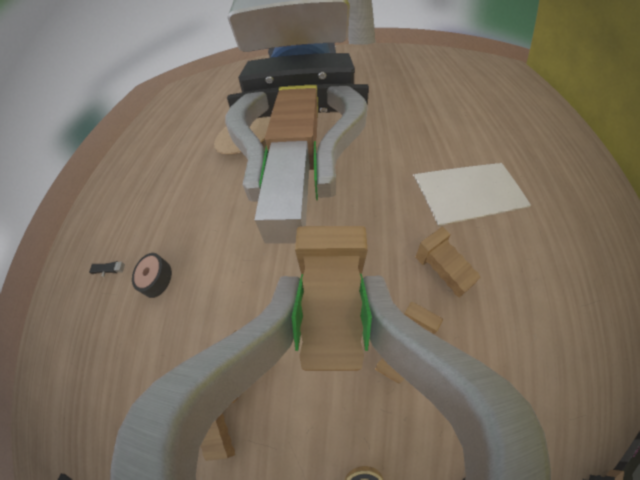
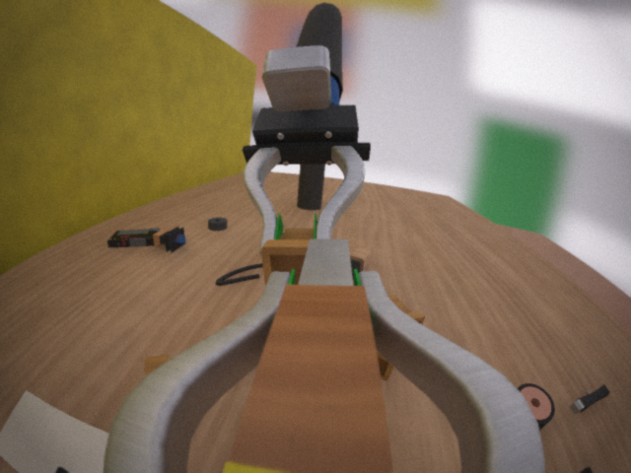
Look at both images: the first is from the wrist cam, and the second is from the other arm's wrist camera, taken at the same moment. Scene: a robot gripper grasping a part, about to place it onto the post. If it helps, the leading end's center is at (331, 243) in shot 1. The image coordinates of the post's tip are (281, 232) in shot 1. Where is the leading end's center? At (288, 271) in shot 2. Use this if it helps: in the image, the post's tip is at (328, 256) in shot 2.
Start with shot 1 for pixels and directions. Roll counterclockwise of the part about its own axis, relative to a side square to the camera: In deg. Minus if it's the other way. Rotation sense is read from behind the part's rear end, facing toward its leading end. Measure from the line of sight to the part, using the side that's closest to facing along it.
0
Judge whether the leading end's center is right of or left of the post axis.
right
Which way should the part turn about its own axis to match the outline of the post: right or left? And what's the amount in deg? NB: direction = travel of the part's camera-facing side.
0°
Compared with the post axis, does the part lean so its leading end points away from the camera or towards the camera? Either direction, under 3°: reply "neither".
neither
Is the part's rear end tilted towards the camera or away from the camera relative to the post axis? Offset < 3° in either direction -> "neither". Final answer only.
neither
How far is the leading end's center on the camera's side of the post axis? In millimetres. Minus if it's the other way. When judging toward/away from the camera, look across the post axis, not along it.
-6.1
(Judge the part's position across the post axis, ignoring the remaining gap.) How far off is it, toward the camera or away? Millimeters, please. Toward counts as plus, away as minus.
-6.1 mm
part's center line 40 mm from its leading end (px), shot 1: (331, 347)
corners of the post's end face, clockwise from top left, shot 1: (254, 219), (300, 218), (305, 243), (264, 243)
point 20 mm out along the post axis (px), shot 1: (276, 282)
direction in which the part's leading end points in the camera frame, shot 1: [0.01, -0.87, 0.50]
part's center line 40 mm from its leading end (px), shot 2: (299, 241)
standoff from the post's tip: 0.2 mm
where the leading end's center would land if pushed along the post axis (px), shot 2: (288, 271)
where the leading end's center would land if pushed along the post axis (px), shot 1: (331, 243)
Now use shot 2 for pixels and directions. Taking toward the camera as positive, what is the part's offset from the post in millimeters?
-12.1 mm
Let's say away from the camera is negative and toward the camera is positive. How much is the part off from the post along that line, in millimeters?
-12.1 mm
